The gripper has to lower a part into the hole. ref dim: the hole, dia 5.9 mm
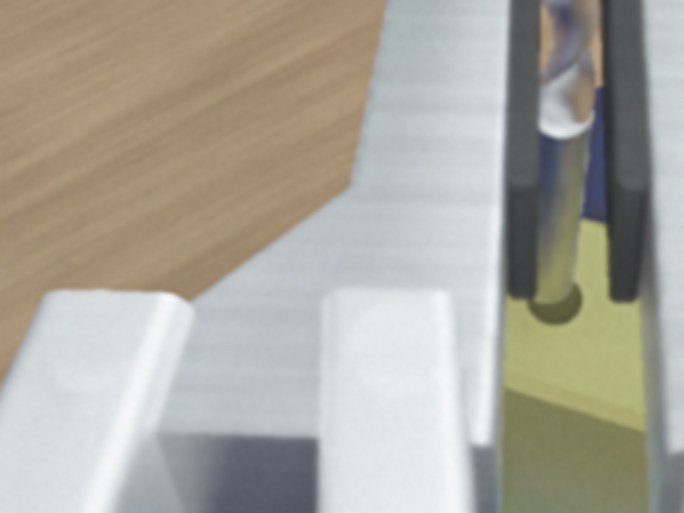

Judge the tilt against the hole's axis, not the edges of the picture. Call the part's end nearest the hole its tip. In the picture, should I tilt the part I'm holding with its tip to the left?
No
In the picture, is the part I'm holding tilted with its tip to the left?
Yes
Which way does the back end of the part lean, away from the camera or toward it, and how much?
Toward the camera, 5 degrees.
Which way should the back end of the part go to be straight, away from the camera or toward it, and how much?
Away from the camera, 5 degrees.
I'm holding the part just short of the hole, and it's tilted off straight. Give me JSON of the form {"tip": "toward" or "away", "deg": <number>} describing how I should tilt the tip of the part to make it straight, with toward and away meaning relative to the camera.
{"tip": "toward", "deg": 5}
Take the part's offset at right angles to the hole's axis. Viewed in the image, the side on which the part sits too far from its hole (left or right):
Left
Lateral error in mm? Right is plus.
-0.8 mm
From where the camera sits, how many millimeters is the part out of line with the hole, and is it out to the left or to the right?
0.8 mm, to the left
